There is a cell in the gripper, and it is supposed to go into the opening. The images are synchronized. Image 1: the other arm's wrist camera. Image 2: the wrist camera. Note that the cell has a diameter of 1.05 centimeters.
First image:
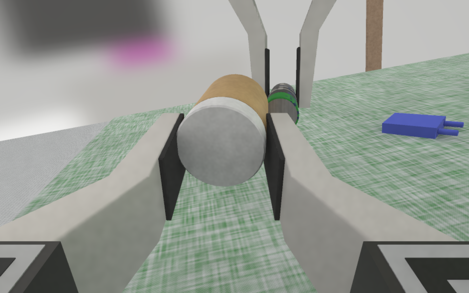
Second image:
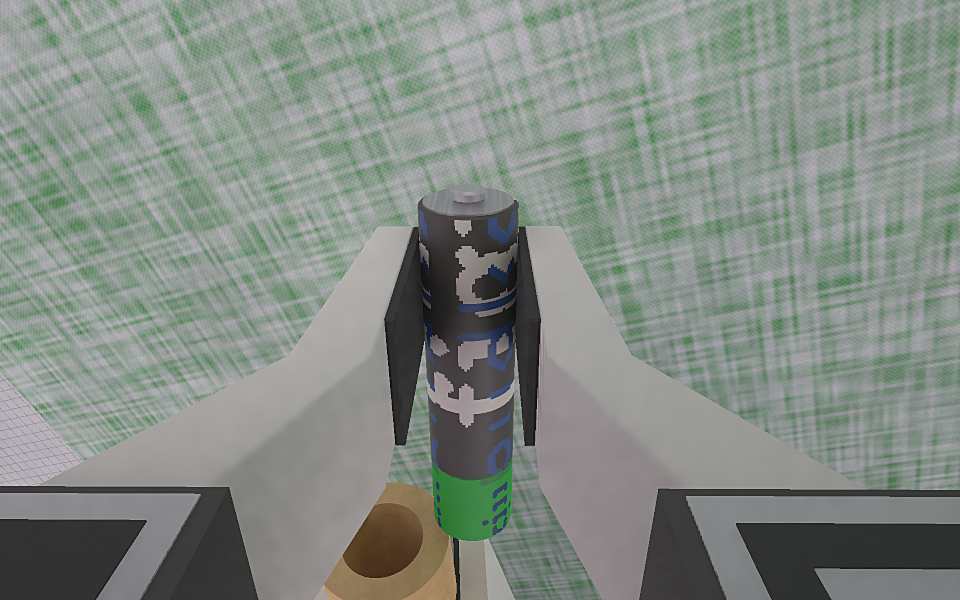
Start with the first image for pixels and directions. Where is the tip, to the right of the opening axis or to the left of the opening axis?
right

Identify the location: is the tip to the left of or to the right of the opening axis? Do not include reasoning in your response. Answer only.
right

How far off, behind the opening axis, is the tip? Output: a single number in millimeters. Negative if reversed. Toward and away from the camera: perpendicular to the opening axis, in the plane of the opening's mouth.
1.0

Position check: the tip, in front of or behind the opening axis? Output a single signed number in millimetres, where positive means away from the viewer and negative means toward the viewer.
1.0

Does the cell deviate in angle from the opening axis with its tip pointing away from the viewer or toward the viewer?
toward

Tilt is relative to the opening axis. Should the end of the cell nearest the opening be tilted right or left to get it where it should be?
right
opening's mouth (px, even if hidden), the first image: (235, 106)
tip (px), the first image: (279, 115)
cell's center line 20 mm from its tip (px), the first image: (281, 104)
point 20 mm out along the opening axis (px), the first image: (242, 87)
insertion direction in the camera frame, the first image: [-0.13, 0.44, -0.89]
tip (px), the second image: (472, 511)
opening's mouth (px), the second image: (382, 538)
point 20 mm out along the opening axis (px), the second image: (356, 438)
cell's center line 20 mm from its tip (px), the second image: (470, 391)
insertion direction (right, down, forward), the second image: [0.05, 0.81, 0.58]
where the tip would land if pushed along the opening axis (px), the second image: (473, 515)
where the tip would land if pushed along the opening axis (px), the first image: (279, 116)

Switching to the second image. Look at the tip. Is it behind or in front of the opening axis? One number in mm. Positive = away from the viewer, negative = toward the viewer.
0.3
